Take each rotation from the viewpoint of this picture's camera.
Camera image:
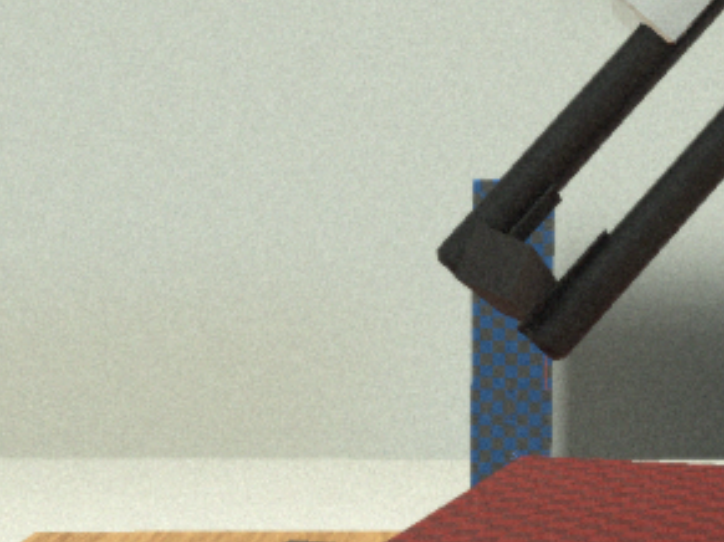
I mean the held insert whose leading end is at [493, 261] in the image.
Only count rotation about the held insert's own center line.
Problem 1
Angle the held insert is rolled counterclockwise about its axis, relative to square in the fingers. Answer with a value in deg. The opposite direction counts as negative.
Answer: 18
